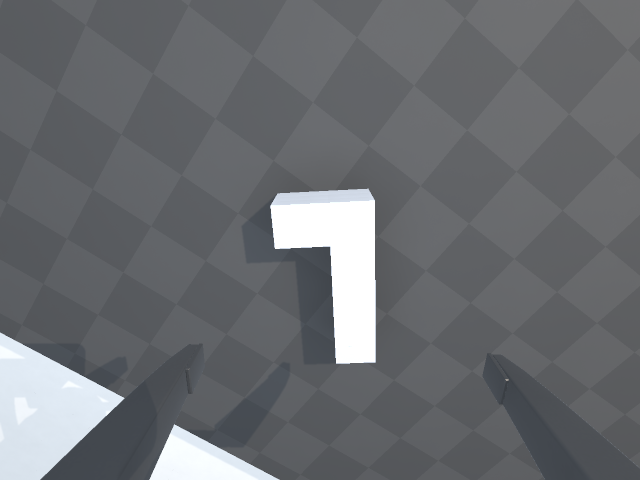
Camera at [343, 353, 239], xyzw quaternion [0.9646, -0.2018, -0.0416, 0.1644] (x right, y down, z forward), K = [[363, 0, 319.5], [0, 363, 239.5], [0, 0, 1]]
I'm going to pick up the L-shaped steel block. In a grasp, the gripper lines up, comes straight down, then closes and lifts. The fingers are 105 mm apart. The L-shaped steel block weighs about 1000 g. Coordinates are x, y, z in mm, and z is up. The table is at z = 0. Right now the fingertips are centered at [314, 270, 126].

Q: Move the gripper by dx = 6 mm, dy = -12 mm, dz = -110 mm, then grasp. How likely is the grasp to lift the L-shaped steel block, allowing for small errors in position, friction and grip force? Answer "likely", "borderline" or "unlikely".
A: likely
